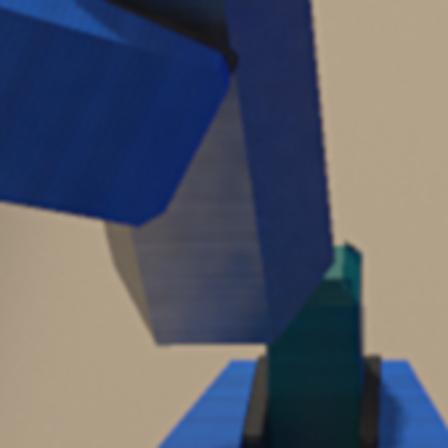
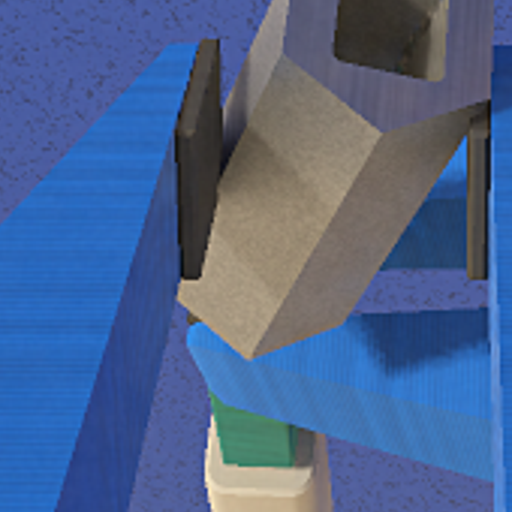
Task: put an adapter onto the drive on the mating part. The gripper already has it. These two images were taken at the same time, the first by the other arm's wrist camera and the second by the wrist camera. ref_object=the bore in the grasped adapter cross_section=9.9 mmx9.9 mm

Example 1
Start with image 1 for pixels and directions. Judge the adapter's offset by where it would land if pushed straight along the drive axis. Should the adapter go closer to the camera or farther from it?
Farther

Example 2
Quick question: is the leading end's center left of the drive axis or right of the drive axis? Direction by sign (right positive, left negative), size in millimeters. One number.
-8.6

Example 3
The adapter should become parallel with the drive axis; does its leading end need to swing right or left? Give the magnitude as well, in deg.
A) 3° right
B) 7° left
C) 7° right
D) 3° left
D

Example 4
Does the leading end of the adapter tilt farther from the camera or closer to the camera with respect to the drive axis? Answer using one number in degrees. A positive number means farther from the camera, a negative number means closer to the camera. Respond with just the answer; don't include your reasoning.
18

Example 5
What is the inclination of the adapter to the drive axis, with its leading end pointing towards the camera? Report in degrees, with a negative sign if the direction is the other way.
-18

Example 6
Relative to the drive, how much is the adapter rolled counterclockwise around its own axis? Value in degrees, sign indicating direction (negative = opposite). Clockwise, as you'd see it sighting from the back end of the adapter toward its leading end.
0

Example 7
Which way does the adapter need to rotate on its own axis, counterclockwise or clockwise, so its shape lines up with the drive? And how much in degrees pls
0°

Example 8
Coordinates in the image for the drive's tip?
(313, 261)

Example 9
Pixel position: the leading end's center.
(224, 265)

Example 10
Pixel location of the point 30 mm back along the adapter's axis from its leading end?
(187, 41)

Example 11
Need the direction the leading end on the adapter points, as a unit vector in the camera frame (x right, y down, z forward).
[0.02, 0.76, 0.65]

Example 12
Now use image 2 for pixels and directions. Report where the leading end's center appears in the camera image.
(261, 259)

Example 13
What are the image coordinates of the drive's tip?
(227, 199)

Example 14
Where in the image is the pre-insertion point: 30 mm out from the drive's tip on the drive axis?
(203, 40)

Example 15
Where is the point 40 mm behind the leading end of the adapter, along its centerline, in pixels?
(368, 64)

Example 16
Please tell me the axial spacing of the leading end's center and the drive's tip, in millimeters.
3.0 mm

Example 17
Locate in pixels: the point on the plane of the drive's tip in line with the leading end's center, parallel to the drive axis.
(263, 273)

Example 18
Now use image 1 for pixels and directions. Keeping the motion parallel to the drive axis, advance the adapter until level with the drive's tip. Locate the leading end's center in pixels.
(226, 291)

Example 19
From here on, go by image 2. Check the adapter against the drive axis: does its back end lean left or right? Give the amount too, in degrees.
Right, 17°

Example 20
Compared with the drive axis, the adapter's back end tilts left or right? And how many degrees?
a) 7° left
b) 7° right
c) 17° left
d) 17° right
d
